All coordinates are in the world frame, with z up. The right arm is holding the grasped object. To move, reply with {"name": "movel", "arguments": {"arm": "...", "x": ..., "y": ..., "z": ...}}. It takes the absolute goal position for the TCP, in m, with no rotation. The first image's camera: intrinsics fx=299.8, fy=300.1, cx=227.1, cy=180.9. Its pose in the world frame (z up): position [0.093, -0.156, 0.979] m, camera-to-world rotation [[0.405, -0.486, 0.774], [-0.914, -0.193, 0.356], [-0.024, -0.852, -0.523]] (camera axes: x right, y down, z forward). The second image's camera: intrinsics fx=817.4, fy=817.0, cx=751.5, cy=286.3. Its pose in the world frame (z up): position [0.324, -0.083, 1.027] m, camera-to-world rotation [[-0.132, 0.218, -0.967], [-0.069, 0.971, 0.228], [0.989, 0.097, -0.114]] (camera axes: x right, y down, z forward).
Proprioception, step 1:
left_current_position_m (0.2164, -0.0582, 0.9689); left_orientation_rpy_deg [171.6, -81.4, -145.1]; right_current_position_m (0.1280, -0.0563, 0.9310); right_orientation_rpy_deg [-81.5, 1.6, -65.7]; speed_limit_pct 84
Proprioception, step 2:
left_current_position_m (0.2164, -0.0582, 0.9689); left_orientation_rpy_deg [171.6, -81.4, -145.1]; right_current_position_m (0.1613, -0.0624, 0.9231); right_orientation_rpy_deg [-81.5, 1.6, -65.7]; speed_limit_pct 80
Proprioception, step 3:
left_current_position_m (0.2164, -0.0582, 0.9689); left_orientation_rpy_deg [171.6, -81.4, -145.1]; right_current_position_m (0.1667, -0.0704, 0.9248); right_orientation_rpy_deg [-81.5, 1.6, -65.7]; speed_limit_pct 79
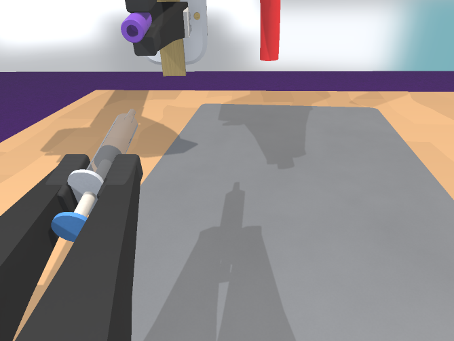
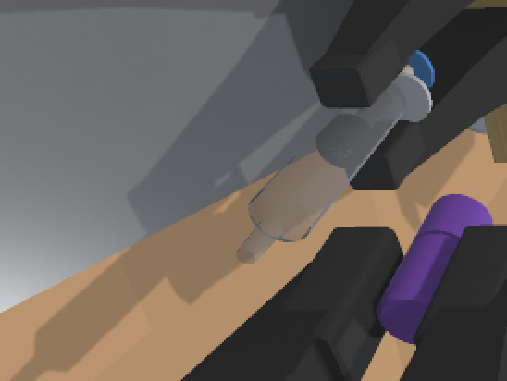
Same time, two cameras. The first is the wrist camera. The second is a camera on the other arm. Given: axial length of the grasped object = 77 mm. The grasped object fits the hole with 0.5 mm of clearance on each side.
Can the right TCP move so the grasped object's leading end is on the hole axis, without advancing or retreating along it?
{"name": "movel", "arguments": {"arm": "right", "x": 0.1653, "y": -0.0798, "z": 0.9610}}
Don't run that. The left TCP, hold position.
{"name": "movel", "arguments": {"arm": "left", "x": 0.2164, "y": -0.0582, "z": 0.9689}}
